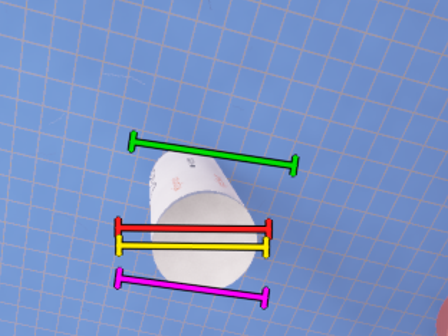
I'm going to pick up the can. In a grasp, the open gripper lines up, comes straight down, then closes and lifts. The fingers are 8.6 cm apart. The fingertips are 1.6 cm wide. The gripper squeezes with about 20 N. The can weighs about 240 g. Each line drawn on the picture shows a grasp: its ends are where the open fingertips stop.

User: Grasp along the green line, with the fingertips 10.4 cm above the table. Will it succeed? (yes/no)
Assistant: no
